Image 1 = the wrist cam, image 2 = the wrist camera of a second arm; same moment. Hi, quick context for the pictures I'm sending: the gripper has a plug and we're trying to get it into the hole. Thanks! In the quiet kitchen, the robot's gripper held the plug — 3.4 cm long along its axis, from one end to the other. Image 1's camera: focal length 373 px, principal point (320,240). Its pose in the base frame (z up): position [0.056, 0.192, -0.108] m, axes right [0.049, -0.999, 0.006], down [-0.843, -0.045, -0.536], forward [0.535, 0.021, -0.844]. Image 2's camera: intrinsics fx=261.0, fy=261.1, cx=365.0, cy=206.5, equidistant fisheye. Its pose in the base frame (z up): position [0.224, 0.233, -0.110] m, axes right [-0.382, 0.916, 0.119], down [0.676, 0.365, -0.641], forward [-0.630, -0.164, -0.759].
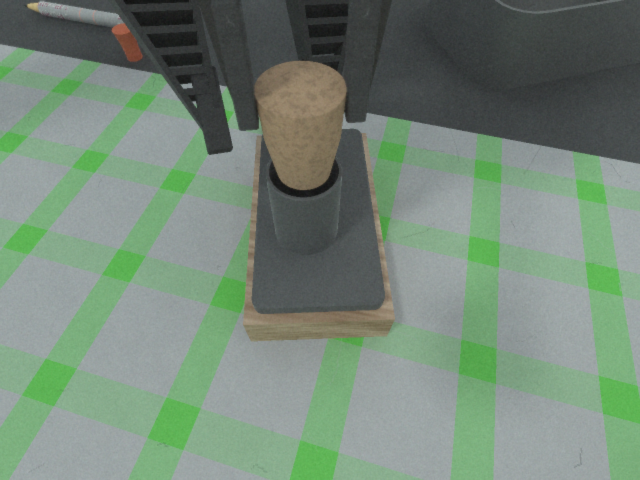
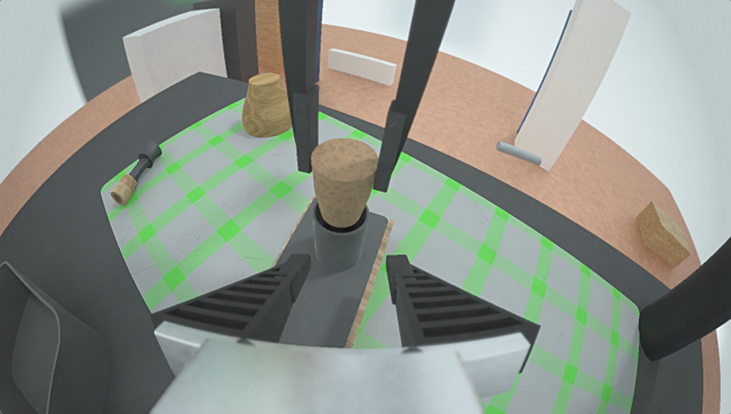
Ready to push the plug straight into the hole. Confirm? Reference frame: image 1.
Yes. It's lined up and straight, so push it straight in.
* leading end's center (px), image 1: (303,169)
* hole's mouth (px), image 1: (303,170)
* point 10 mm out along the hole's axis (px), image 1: (303,149)
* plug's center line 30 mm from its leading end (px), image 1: (300,98)
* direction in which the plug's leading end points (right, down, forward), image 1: [-0.01, 0.54, 0.84]
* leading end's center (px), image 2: (341,211)
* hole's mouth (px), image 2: (341,211)
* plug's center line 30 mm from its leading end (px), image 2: (344,164)
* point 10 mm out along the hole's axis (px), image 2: (342,197)
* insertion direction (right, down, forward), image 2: [-0.12, 0.64, 0.76]
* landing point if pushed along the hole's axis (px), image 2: (341,211)
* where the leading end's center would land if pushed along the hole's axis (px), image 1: (304,170)
